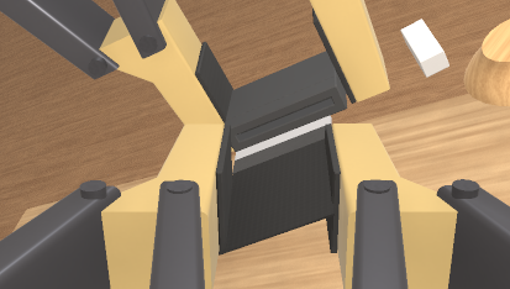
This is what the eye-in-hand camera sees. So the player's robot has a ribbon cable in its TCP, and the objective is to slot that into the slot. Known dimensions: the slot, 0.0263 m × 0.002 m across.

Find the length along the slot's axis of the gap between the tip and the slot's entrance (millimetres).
8
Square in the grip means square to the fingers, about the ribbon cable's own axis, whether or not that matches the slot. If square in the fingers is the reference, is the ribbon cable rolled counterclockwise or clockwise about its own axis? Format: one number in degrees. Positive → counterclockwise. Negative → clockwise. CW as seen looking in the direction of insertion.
+25.2
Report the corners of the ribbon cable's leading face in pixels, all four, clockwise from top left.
[237, 151], [329, 115], [330, 118], [238, 154]
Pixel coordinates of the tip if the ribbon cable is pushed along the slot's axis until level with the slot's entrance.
[284, 120]
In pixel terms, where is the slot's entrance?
[284, 120]
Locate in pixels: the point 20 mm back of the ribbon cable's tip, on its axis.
[279, 180]
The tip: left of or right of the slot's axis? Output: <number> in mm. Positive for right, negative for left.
0
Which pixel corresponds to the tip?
[282, 135]
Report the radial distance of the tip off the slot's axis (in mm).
0
